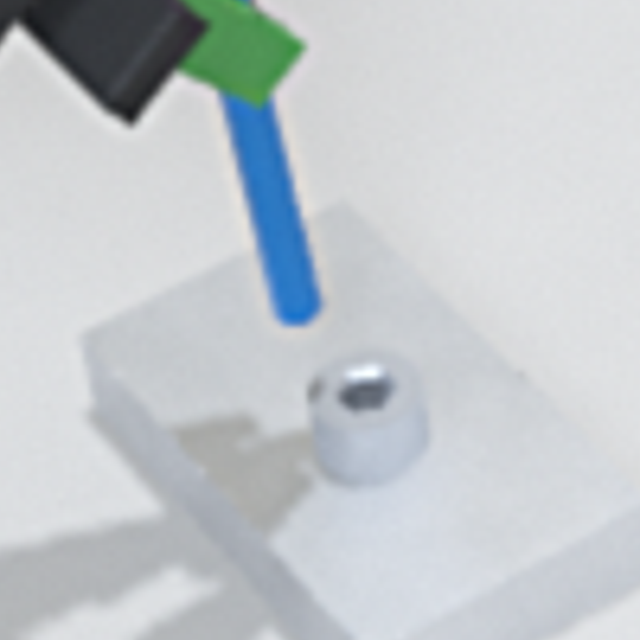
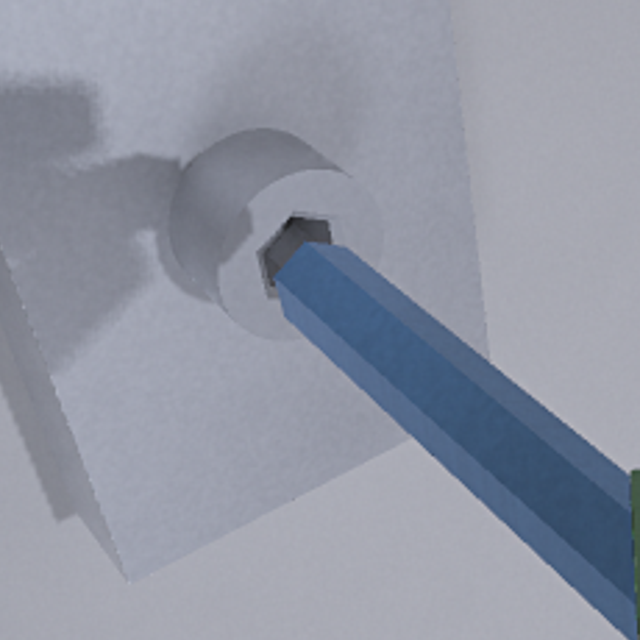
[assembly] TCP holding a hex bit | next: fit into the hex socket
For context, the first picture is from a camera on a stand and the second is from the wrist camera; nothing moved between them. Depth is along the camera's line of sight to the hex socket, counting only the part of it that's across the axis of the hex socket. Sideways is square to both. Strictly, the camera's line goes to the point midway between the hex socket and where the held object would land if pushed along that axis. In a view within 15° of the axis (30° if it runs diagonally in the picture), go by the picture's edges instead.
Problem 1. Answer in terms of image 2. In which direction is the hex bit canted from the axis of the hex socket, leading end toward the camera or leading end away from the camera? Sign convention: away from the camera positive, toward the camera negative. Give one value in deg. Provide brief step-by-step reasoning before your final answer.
If it were straight, the hex bit would be seen about 40° from end-on
It's seen about 36° from end-on
Its back end leans 40 - 36 = 4° toward the camera, so its leading end points away from the camera
So: +4

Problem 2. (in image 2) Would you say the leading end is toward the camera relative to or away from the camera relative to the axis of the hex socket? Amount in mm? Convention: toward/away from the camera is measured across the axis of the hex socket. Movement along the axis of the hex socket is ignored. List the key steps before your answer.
Image 2: leading end at (312, 279), hex socket at (303, 257)
Image 1: leading end at (299, 313), hex socket at (365, 390)
Let g be the gap along the axis, d the offset away from image 2's camera, and s the offset downward in image 2
s ≈ 0.8 mm
In image 2 it looks 1.4 mm out along the axis: 0.63 g + 0.78 d = 1.4
In image 1 it looks 10.9 mm out along the axis: 0.73 g - 0.37 d - 0.57 s = 10.9
Solving: g = 11.7 mm, d = -7.6 mm
So: 7.6 mm toward

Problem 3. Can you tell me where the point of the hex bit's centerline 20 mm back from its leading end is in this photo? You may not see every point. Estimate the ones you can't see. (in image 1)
(269, 193)

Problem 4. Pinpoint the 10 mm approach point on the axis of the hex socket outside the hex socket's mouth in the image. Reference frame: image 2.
(368, 312)

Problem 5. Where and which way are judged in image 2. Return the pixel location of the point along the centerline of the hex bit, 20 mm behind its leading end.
(460, 408)

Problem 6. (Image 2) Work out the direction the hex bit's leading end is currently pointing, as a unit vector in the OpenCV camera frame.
[-0.56, -0.47, 0.68]

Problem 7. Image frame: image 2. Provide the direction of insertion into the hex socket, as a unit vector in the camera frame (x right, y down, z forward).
[-0.59, -0.50, 0.63]

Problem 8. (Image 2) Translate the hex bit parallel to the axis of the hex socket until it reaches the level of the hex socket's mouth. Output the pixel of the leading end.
(236, 213)

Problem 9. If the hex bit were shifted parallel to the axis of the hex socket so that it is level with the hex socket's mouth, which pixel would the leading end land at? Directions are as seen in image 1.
(310, 380)

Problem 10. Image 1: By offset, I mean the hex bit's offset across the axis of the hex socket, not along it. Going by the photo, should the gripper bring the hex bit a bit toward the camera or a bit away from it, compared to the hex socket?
A bit toward the camera, 3.6 mm.

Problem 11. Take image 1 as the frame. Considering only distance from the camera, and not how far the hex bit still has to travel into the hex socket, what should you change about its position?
Move it closer to the camera
